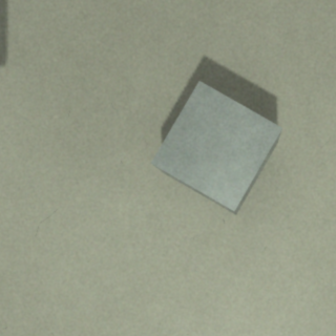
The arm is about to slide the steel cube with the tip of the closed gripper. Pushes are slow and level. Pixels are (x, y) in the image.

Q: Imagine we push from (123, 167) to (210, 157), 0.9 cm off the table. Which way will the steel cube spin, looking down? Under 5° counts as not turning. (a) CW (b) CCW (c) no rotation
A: b
